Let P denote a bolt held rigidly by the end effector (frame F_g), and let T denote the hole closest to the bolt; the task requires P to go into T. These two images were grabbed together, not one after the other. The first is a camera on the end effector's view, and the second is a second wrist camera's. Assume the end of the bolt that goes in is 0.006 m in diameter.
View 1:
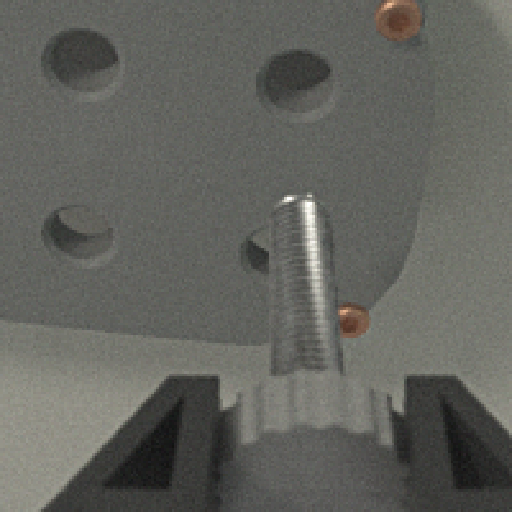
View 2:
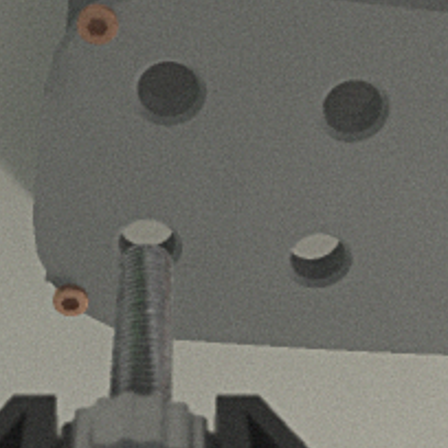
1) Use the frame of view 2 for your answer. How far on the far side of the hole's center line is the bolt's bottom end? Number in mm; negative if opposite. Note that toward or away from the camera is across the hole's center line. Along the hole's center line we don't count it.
-7
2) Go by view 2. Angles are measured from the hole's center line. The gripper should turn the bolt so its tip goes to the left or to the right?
So the tip goes to the left.
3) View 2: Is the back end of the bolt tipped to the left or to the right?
left
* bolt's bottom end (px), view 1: (300, 218)
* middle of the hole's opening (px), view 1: (298, 86)
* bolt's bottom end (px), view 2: (146, 264)
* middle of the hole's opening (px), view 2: (147, 247)
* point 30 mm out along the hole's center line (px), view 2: (149, 419)
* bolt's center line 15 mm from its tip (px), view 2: (142, 353)
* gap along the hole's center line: 13 mm
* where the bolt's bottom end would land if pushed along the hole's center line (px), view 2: (145, 200)
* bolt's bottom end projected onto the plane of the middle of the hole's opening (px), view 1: (301, 144)
